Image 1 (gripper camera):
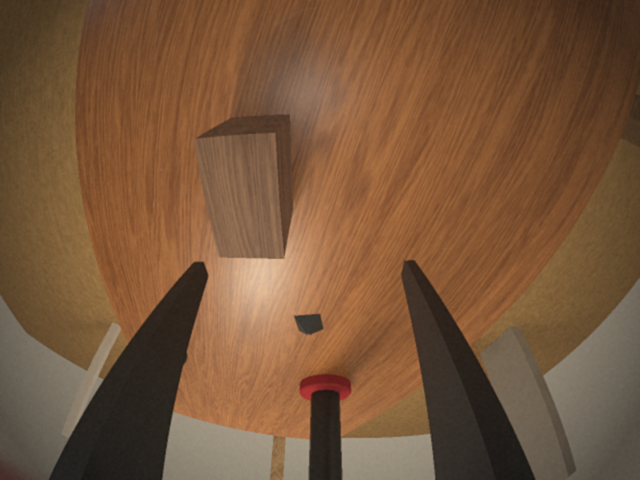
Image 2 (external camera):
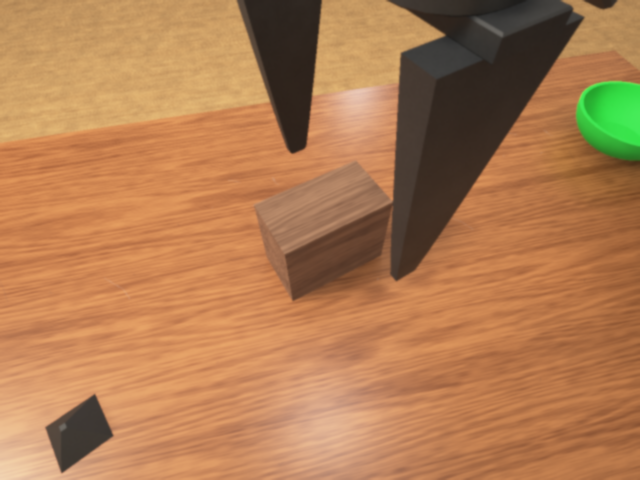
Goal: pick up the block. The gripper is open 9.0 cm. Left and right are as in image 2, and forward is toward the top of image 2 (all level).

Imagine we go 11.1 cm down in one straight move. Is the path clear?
No.
